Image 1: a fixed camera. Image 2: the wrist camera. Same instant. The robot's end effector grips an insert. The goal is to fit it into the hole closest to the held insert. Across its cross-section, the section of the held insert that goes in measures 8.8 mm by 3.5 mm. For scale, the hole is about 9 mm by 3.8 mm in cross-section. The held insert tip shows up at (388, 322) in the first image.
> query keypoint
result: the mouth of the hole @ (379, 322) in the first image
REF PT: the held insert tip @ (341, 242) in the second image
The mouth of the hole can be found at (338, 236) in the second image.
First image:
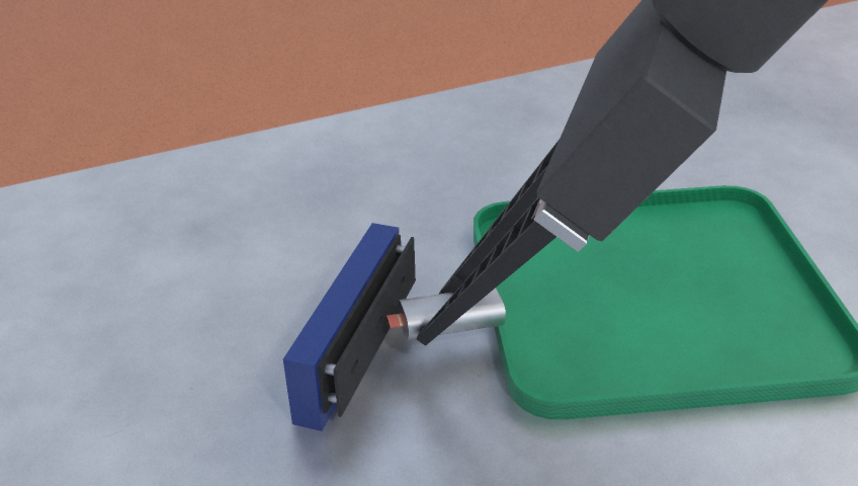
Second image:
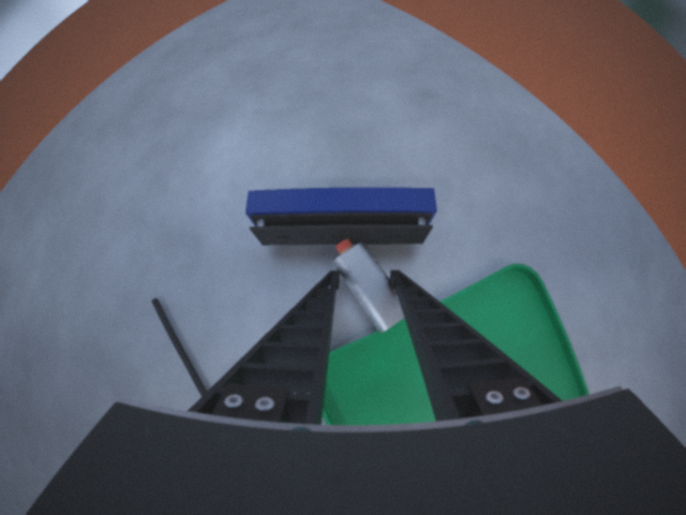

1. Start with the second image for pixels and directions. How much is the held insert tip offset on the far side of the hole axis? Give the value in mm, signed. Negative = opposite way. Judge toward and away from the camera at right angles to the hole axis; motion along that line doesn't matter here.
0.3
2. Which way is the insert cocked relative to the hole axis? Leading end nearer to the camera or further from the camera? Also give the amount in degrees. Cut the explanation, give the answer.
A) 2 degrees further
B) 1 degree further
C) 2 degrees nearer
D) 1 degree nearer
C
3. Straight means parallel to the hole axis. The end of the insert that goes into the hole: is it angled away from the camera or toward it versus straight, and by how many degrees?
Toward the camera, 2°
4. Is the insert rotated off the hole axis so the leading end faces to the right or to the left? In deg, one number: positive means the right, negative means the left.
-33
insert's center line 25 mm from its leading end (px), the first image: (439, 314)
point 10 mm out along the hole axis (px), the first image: (399, 326)
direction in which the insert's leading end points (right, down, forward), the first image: [-0.96, 0.13, -0.23]
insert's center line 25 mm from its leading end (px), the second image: (366, 278)
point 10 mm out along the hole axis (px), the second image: (338, 253)
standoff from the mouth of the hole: 3.6 mm
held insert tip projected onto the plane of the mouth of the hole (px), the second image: (341, 236)
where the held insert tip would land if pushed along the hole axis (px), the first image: (380, 320)
